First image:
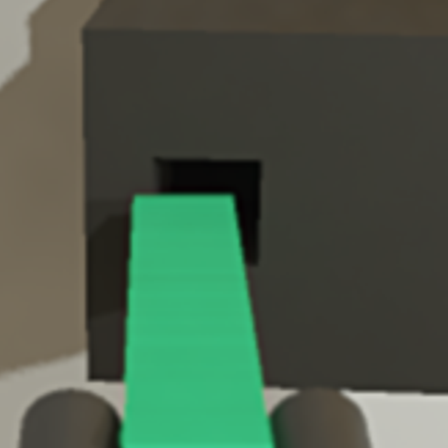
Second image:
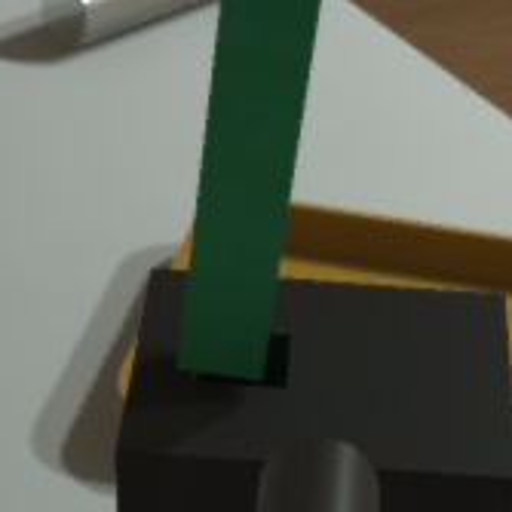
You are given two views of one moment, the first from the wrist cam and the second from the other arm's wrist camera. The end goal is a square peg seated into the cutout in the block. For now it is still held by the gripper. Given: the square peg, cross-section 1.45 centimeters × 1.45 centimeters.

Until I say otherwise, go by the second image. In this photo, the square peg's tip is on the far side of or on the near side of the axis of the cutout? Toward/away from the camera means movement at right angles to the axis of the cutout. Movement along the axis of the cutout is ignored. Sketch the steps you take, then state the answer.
The second image: tip at [222, 351], cutout at [241, 357]
The first image: tip at [182, 243], cutout at [206, 212]
Let g be the gap along the axis, d the offset away from the second image's camera, and s the offset to the right in the second image
s ≈ -3.4 mm
In the second image it looks 1.0 mm out along the axis: 0.82 g + 0.58 d = 1.0
In the first image it looks 5.2 mm out along the axis: 0.28 g - 0.93 d - 0.23 s = 5.2
Solving: g = 3.8 mm, d = -3.6 mm
Answer: Near side
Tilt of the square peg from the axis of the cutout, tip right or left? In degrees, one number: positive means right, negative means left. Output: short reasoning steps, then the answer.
Tip at [222, 351]
50 mm back along its center line: [258, 88]
If it were straight, that would be at [229, 85]
The difference has a component of 29.1 px right
At about 6.51 px/mm, that's 29.1 / 6.51 = 4.5 mm
Its back end leans asin(4.5 / 50) = 5° that way, so its tip points left
Answer: -5
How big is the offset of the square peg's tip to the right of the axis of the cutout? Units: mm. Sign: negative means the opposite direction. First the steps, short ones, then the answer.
Tip at [222, 351], cutout at [241, 357]
Gap along the axis ≈ 3.8 mm
Pushed straight in, it lands at [221, 369]
Its miss has a component of 19.7 px left
Scale that way ≈ 5.76 px/mm
Offset = 19.7 / 5.76 = 3.4 mm
Answer: -3.4
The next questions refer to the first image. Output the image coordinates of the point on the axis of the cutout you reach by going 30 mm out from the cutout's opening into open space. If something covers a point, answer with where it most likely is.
[192, 274]
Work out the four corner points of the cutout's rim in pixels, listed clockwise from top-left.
[152, 157], [262, 160], [258, 266], [151, 262]
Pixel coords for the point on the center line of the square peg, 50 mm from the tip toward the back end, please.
[188, 364]
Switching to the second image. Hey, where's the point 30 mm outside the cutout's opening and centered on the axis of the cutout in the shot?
[247, 208]
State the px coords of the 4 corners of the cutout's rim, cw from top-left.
[198, 327], [290, 334], [286, 388], [190, 382]
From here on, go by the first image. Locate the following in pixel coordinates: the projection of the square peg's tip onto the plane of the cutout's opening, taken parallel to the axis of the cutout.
[184, 235]
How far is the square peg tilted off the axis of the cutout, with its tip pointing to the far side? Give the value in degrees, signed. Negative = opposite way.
+1
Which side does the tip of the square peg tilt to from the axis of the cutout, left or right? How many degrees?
Left, 5 deg
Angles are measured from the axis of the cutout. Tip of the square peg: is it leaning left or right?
Left.
